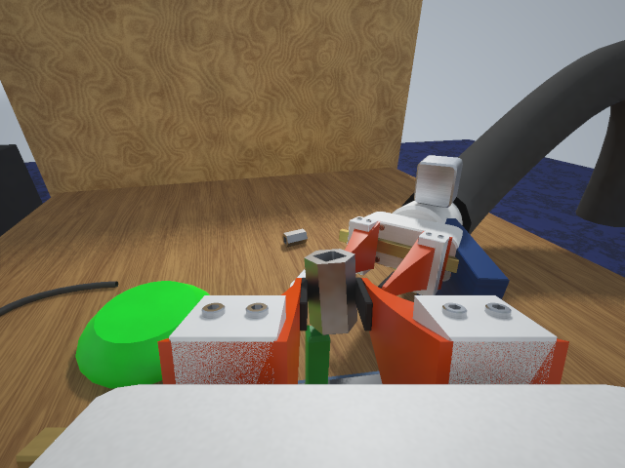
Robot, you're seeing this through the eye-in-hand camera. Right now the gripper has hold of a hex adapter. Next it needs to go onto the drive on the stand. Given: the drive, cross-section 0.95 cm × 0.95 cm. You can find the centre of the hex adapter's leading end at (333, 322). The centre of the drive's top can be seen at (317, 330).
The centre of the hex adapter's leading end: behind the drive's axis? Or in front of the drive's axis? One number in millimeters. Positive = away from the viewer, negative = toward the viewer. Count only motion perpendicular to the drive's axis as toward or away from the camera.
+0.9
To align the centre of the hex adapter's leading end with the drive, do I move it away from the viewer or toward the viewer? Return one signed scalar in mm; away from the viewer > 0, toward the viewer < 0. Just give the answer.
-0.9
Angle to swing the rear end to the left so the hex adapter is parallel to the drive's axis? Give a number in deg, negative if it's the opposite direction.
-6
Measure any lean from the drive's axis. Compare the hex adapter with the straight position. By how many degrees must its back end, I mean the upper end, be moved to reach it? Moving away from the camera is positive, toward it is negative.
-13°
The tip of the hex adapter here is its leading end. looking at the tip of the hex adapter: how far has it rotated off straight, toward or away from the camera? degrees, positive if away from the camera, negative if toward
-13°
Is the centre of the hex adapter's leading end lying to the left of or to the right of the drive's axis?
Right
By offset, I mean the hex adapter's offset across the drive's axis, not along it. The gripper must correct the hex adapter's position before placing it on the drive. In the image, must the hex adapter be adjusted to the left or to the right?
To the left
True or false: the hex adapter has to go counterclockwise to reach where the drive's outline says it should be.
False.
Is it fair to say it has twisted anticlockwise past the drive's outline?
Yes
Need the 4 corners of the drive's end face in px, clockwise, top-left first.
(307, 324), (325, 322), (328, 336), (309, 338)
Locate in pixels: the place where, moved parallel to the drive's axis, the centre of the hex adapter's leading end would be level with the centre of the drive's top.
(333, 329)
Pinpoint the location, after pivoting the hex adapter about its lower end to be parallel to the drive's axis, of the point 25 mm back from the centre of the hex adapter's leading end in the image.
(336, 273)
